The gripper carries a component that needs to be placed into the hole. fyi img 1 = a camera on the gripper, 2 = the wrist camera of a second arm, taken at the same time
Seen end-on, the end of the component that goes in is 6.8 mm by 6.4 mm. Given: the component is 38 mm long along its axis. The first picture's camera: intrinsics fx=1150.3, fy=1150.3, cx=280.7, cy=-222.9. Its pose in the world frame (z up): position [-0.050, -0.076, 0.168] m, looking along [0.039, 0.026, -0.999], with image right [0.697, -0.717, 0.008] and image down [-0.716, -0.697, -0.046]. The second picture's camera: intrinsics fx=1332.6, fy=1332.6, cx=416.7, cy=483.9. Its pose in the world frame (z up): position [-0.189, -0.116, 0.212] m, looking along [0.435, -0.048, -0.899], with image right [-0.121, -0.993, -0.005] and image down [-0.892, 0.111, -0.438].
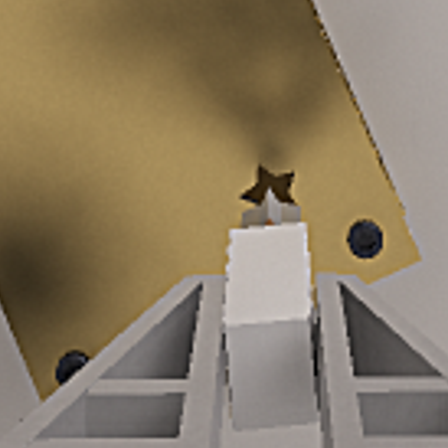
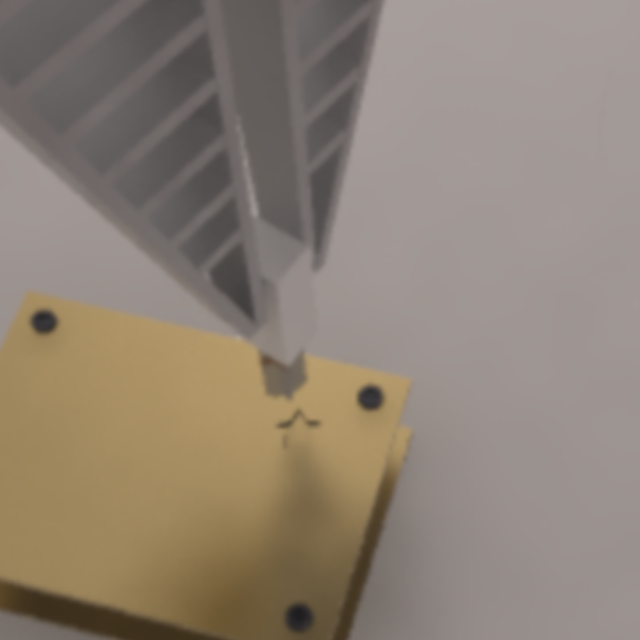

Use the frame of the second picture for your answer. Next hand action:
Roll the component 18° counterclockwise, as seen from its rear end. Move the component 0.9 mm right and 1.2 mm closer to the camera. Then guide it straight in.
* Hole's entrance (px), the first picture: (271, 193)
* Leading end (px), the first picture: (271, 211)
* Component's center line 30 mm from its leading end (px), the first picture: (271, 330)
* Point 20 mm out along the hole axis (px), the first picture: (270, 251)
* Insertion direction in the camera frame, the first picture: [-0.01, 0.05, 1.00]
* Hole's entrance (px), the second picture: (298, 430)
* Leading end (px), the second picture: (285, 389)
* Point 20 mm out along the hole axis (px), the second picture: (287, 367)
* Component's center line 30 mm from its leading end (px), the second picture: (270, 283)
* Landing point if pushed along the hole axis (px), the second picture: (292, 424)
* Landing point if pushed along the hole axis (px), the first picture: (271, 181)
